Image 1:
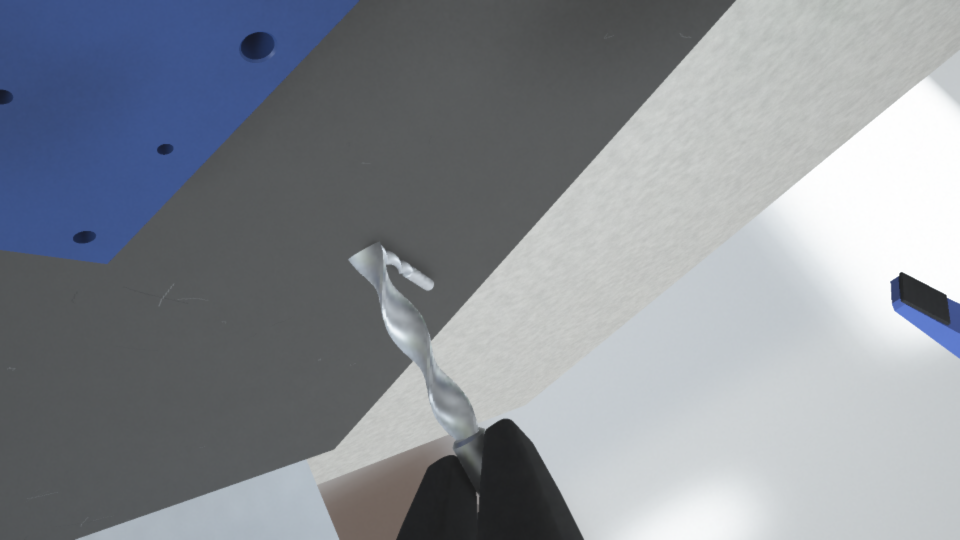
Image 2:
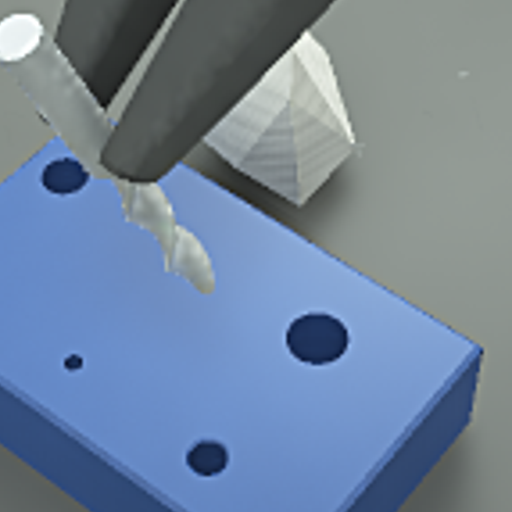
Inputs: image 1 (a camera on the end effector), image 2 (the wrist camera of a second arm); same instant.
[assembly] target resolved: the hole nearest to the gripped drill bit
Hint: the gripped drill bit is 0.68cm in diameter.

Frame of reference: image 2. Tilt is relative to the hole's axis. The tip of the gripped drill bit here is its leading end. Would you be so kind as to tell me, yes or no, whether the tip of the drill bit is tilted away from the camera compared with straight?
Yes

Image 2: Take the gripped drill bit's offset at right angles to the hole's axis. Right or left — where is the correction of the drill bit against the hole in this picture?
Left

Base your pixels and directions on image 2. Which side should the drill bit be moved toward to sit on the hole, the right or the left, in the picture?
left

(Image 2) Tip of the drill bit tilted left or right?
Right

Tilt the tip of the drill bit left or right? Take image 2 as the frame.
Left

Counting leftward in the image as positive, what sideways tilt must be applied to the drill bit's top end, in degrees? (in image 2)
-18°
